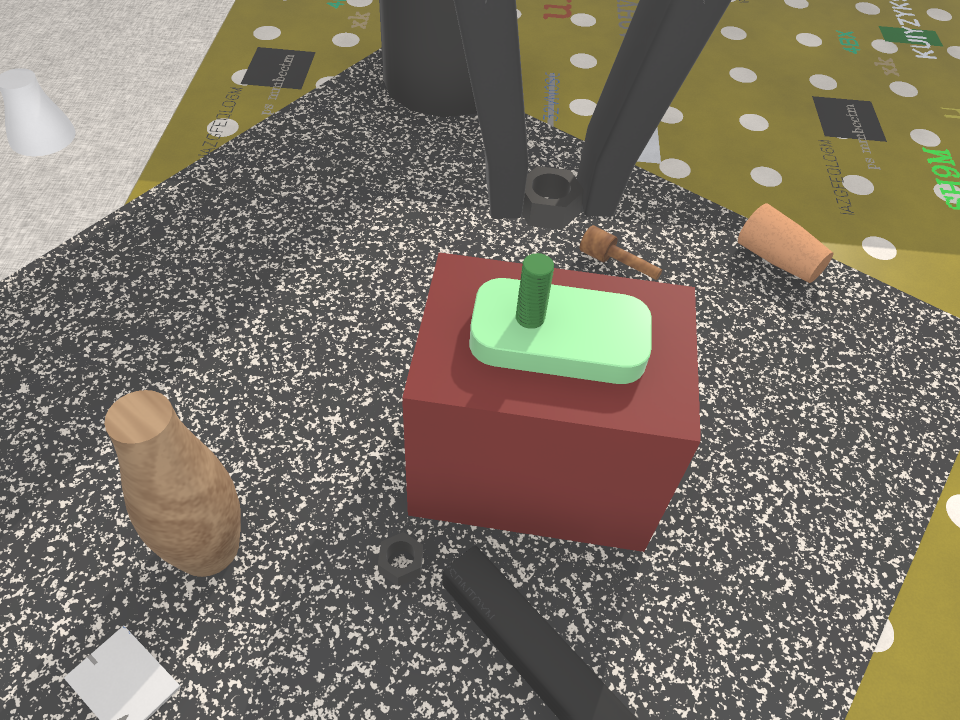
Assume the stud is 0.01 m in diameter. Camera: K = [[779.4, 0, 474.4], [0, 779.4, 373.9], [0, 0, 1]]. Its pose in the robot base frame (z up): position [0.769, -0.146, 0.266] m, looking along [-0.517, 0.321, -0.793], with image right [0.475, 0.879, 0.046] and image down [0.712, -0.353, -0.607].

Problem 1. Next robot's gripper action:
It's lined up and straight, so guide it straight on.
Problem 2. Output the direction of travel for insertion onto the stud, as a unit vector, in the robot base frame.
[0.00, 0.00, -1.00]
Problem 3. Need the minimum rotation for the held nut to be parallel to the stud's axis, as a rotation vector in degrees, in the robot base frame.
[0, 0, 0]
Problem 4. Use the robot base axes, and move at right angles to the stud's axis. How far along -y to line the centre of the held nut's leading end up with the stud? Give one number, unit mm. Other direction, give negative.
0
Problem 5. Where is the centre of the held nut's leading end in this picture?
[547, 210]
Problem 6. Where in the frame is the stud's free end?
[538, 263]
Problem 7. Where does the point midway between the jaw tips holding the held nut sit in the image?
[549, 196]
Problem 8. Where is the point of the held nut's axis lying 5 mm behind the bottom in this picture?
[549, 196]
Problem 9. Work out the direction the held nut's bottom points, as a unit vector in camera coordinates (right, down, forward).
[-0.04, 0.61, 0.79]
